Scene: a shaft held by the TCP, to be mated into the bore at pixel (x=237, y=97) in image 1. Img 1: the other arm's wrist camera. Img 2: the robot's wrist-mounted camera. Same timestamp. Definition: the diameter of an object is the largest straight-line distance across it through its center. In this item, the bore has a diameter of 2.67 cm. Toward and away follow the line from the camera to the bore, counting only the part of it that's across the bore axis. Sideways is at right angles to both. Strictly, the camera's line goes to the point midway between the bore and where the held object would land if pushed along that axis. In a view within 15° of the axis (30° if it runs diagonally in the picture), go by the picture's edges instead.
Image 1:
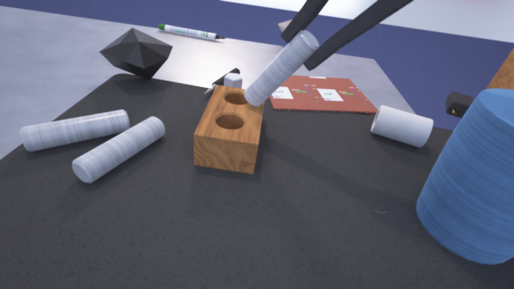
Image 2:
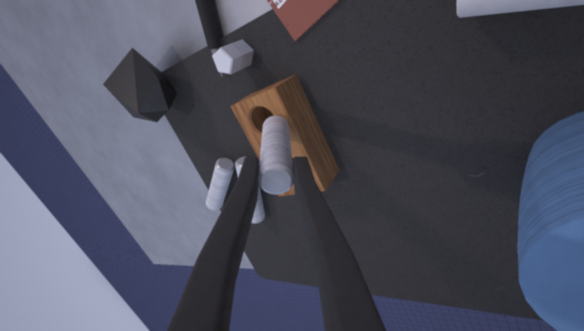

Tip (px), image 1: (251, 98)
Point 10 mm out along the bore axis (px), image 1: (238, 89)
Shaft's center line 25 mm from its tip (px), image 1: (266, 83)
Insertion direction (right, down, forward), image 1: [-0.12, 0.79, 0.61]
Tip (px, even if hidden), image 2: (275, 127)
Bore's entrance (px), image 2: (262, 121)
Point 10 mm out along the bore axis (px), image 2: (255, 126)
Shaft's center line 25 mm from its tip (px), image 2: (276, 139)
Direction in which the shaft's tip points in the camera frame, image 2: [-0.05, -0.49, 0.87]
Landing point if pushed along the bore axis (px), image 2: (279, 124)
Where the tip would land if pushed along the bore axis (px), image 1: (250, 103)

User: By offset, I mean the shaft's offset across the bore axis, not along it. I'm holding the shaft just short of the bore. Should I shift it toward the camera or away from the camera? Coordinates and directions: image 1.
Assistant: I should shift it away from the camera.

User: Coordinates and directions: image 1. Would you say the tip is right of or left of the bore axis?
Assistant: Right

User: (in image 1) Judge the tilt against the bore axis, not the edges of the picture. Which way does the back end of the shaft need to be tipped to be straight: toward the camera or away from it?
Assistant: The back end needs to be tipped away from the camera.

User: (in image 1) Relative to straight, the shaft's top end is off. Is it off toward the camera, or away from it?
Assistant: toward

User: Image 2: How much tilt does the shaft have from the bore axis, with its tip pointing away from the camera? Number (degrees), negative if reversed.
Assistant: +28.6
